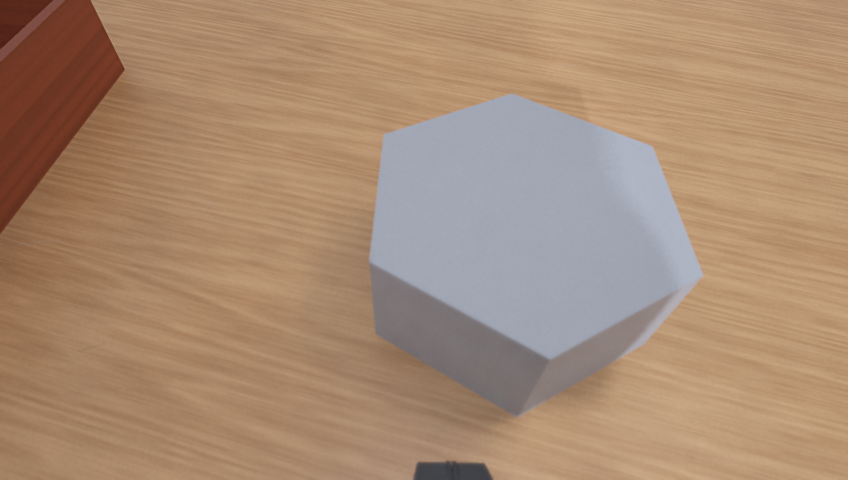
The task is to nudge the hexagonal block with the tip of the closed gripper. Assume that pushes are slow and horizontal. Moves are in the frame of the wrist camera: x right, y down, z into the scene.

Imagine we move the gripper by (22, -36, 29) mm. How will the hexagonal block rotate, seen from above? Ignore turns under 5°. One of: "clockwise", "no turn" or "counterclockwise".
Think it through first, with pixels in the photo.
The push goes from (450, 470) to (523, 293).
In the photo, it goes mostly up.
The center of mass is at (514, 240). Projected to the push's height, it's at (510, 252).
The push's line passes right of the center of mass.
Pushing up, right of the center of mass, turns it counterclockwise.
Answer: counterclockwise
